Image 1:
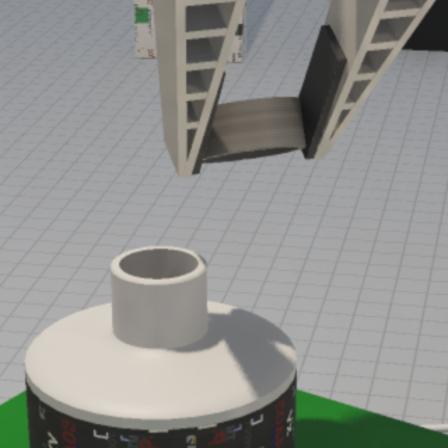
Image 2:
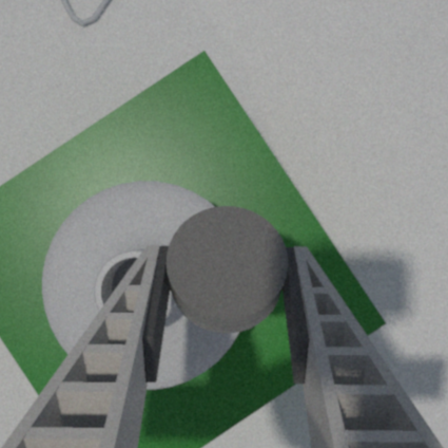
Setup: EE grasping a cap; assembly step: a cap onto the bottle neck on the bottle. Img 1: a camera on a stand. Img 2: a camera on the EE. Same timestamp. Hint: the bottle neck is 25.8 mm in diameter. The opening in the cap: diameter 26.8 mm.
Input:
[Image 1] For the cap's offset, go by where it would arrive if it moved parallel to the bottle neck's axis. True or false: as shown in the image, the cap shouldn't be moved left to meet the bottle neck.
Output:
False

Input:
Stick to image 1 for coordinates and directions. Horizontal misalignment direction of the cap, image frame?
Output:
right

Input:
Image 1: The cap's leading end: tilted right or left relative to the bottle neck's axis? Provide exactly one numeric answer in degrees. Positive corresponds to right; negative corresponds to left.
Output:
7

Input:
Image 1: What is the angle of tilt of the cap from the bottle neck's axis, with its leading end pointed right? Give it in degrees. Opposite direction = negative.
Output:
7

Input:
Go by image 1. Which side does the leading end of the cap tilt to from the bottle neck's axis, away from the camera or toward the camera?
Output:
Toward

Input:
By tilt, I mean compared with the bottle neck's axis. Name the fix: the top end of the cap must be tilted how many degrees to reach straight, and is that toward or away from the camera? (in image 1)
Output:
23 degrees toward the camera

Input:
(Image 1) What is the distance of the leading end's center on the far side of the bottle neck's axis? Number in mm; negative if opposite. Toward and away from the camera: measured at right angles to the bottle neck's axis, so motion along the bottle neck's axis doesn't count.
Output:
16

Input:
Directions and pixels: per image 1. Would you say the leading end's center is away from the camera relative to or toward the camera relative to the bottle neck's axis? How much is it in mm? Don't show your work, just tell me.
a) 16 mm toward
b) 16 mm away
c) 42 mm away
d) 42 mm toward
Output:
b
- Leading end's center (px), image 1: (249, 155)
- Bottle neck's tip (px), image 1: (158, 263)
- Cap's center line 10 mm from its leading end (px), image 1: (244, 117)
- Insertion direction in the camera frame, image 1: [0.01, 0.91, 0.41]
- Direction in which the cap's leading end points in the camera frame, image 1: [0.13, 0.99, 0.02]
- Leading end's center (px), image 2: (226, 278)
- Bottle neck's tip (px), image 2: (134, 291)
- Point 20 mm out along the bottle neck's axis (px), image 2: (124, 297)
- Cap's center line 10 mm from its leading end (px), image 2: (226, 264)
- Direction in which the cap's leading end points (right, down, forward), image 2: [-0.03, 0.41, 0.91]
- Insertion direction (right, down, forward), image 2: [-0.01, 0.01, 1.00]
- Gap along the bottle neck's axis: 25 mm
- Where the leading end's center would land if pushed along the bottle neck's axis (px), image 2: (226, 273)
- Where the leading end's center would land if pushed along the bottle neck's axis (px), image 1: (248, 241)

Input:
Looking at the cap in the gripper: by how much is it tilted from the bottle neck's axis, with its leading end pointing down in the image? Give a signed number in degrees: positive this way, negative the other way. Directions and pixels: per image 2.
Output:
24

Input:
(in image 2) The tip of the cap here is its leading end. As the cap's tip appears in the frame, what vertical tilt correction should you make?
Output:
Tip tilted up
